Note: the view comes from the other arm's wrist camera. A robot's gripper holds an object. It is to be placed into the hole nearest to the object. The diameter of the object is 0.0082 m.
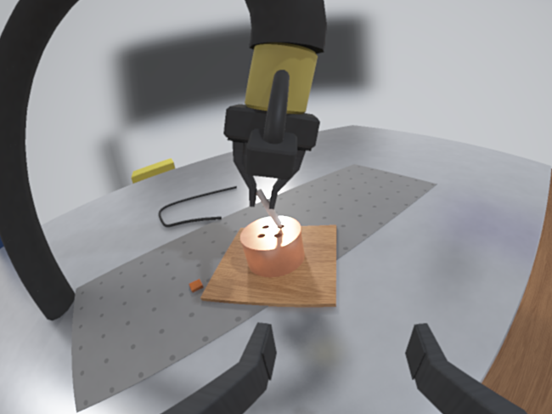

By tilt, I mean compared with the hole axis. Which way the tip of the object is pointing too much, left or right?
It points too much to the right.
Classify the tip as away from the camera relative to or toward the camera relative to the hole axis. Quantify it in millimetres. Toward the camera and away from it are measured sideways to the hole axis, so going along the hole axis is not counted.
Unclear from this view: probably between 10.0 mm toward and 1.0 mm away. I'd look again from closer, or from another side.
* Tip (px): [280, 226]
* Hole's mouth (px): [280, 226]
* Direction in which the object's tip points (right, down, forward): [0.39, 0.79, 0.47]
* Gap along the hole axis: 1.4 mm
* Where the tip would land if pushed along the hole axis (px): [281, 227]
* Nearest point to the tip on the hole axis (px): [280, 225]
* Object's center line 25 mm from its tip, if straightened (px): [277, 208]
